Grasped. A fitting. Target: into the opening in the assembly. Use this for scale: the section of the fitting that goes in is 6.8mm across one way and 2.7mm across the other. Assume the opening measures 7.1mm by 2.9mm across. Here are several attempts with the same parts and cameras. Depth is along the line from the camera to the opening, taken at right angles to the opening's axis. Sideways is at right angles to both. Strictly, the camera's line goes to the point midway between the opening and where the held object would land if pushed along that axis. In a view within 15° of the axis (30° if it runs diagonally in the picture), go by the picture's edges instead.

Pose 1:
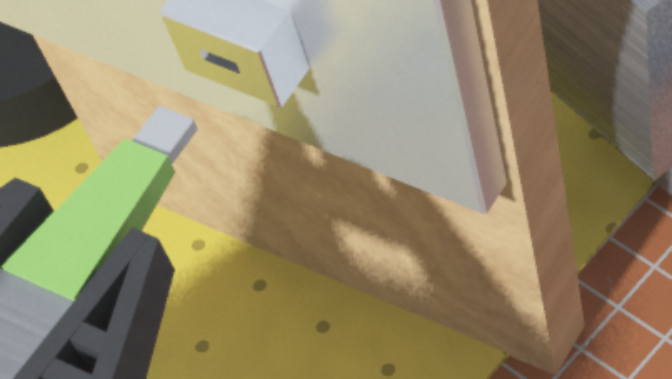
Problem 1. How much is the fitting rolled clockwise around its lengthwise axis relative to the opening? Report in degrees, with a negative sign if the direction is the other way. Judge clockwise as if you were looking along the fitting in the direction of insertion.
0.0
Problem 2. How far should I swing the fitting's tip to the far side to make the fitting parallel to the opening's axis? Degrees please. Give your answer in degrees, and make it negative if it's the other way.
0.0
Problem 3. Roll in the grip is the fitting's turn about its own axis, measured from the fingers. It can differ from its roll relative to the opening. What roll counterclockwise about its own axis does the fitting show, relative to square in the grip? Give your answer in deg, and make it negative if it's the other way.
0.0
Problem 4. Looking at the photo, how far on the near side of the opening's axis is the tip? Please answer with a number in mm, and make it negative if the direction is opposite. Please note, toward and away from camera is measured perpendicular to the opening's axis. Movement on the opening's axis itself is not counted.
0.0
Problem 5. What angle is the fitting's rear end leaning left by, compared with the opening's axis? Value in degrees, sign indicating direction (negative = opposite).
0.0
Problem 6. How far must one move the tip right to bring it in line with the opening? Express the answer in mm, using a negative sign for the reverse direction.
0.0
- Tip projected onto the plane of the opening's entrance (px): [220, 61]
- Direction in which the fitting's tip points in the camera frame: [0.44, -0.79, 0.42]
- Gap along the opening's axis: 11.9 mm

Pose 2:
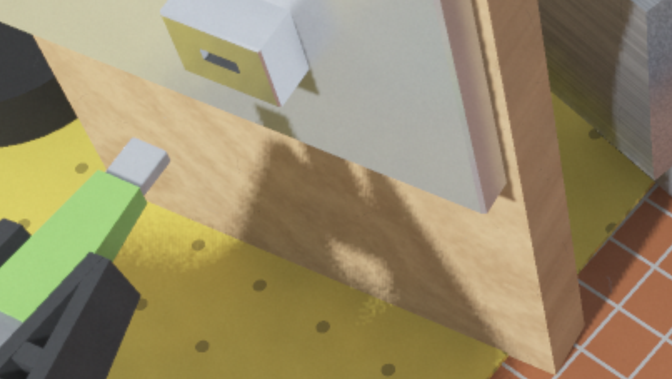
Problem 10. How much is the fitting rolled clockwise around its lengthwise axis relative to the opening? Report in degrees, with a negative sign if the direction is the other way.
-0.1
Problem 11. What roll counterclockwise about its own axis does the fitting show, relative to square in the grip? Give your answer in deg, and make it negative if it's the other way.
-17.4
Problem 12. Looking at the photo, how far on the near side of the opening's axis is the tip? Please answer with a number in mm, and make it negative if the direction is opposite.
-6.2
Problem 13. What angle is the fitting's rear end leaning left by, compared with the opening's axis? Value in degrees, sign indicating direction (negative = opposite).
+0.9
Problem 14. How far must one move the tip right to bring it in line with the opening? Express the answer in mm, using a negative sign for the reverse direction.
+0.4
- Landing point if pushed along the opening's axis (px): [208, 73]
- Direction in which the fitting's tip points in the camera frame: [0.46, -0.78, 0.42]
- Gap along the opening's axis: 16.3 mm

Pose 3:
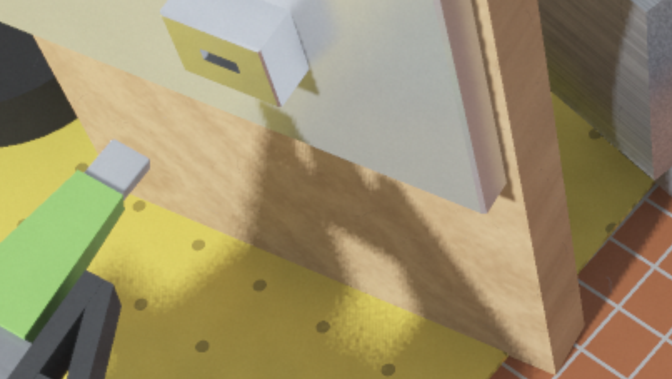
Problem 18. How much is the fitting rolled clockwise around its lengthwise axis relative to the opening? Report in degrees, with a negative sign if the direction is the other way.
+13.5
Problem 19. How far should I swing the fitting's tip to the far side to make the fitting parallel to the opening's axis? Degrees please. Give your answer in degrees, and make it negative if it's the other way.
-3.3
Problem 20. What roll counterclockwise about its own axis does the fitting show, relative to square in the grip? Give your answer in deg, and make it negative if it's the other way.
-0.1
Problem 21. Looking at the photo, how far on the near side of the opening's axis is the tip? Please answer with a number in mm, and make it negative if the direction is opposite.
-1.6
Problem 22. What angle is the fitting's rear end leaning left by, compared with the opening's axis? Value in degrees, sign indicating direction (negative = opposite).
+2.3
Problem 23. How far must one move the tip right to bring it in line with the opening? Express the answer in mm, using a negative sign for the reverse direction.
+2.3
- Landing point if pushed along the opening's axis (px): [205, 55]
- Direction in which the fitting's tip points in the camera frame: [0.45, -0.75, 0.48]
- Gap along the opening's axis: 20.7 mm

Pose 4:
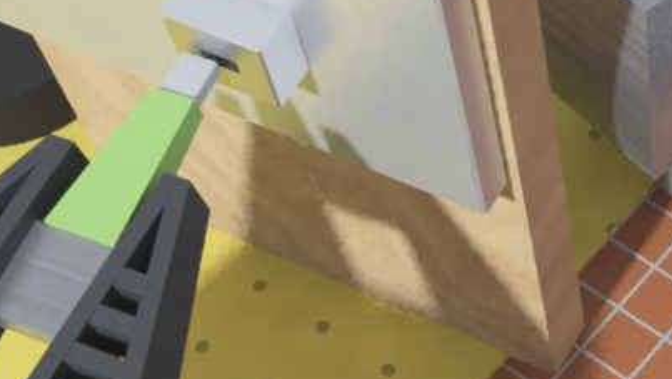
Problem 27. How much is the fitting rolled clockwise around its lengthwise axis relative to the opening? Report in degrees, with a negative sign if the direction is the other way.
-3.5
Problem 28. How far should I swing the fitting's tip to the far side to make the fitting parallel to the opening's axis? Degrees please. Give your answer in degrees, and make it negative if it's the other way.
+2.4
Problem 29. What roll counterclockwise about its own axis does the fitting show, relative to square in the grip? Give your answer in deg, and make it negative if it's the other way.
0.0
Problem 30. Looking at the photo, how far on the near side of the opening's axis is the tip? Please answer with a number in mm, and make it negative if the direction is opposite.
-2.2
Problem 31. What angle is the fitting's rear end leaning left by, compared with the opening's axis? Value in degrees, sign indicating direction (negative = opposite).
-4.6
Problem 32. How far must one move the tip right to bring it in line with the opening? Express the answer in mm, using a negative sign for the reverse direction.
+2.2
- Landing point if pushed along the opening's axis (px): [205, 57]
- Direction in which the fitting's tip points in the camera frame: [0.40, -0.84, 0.37]
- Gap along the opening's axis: 0.8 mm

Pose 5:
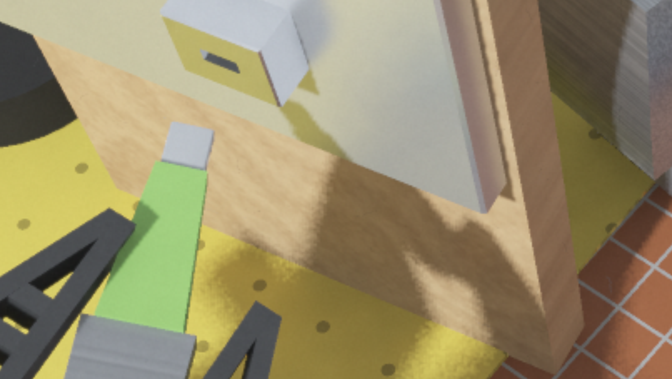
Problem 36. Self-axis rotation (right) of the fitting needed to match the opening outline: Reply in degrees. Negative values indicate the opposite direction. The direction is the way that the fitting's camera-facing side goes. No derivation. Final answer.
-16.6
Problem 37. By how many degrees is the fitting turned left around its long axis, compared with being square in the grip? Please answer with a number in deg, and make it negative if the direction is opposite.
+10.5
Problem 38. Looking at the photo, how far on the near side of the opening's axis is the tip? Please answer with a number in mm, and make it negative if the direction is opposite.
-2.6
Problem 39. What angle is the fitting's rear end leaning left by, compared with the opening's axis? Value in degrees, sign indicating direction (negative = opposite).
-18.2
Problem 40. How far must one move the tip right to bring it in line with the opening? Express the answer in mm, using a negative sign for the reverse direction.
-2.9
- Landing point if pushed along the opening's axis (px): [231, 78]
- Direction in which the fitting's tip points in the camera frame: [0.12, -0.90, 0.43]
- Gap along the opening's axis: 11.1 mm

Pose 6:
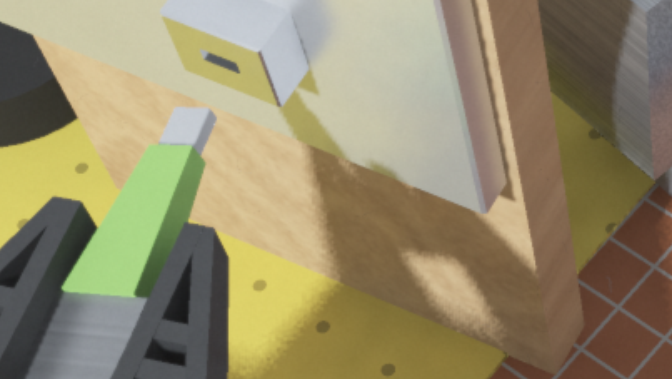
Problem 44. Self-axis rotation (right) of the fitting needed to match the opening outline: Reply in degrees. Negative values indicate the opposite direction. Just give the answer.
+13.8
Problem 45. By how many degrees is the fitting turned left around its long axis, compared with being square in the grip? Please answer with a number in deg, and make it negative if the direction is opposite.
+13.8
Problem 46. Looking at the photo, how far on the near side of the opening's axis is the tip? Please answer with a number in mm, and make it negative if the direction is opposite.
-1.0
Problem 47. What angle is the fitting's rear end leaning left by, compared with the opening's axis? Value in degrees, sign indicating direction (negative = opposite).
-10.4
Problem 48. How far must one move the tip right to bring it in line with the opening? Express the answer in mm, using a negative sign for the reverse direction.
-1.7
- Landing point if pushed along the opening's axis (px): [227, 70]
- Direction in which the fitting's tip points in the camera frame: [0.25, -0.85, 0.46]
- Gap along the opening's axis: 9.1 mm
